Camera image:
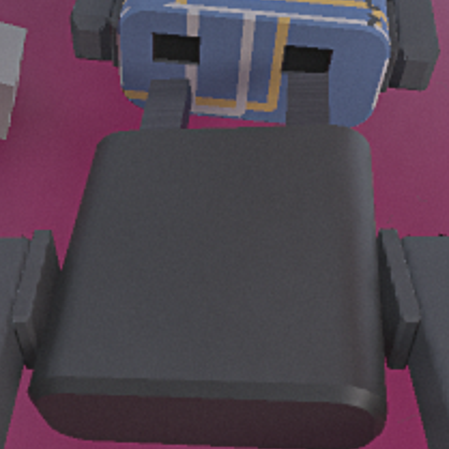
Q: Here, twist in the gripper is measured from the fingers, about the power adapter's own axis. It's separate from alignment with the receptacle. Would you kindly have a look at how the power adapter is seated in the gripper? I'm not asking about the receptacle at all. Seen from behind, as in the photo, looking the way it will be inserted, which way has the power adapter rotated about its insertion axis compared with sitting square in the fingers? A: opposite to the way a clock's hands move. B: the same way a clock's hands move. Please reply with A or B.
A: A
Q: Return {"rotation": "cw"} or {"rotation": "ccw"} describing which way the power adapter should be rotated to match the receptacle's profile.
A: {"rotation": "cw"}
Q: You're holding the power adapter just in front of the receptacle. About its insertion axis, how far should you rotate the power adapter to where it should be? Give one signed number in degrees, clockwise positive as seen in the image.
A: +9°
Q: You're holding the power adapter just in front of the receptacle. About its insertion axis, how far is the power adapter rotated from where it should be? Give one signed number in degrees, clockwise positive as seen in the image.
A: -9°
